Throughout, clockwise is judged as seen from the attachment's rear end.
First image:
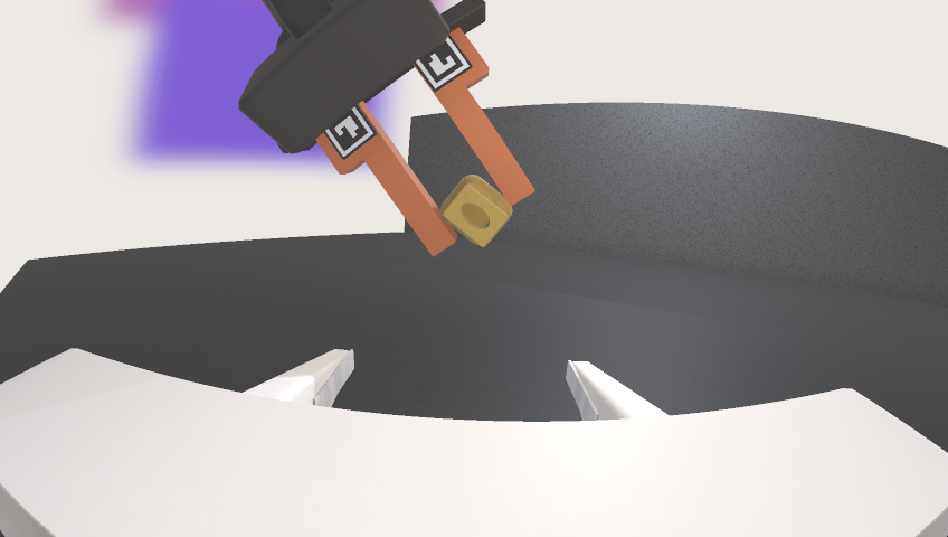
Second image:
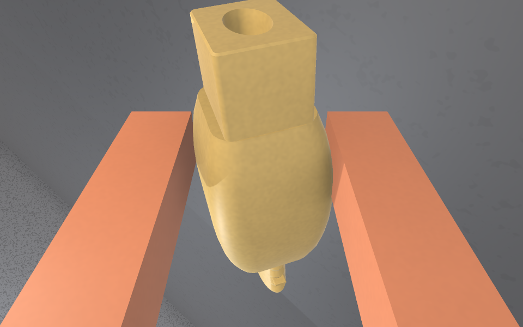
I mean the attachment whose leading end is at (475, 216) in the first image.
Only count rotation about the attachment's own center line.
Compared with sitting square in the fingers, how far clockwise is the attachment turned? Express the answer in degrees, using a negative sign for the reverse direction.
17
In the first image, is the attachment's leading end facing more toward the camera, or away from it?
Toward
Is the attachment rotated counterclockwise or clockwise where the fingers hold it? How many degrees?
17 deg clockwise
